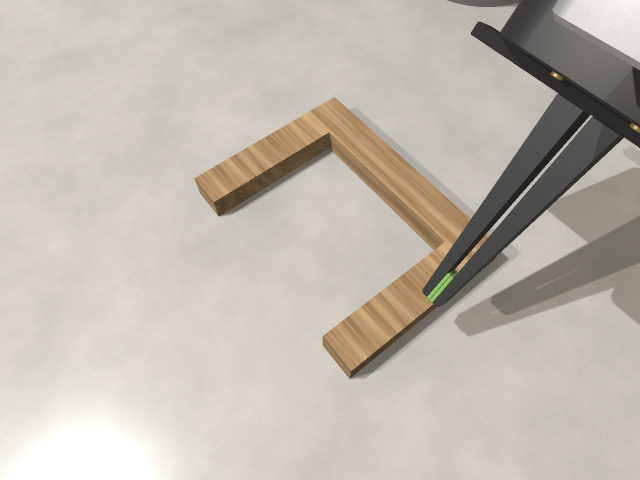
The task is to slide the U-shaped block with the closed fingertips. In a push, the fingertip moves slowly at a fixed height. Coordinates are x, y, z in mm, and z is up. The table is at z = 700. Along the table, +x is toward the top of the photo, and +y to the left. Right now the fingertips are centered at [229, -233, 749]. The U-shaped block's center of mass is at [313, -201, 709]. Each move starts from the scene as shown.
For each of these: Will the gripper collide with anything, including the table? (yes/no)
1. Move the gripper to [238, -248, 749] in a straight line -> no
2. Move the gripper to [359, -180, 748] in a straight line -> no
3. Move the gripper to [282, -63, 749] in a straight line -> no
